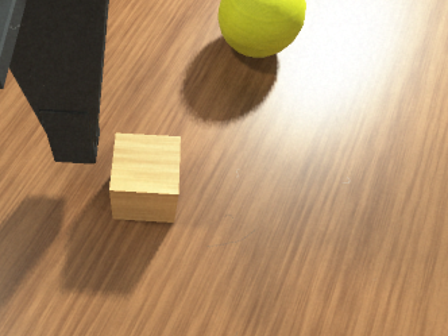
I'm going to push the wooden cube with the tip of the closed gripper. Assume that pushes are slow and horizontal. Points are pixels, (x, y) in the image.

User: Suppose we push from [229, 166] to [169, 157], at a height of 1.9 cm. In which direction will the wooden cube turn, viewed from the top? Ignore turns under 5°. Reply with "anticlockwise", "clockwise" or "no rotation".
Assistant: anticlockwise
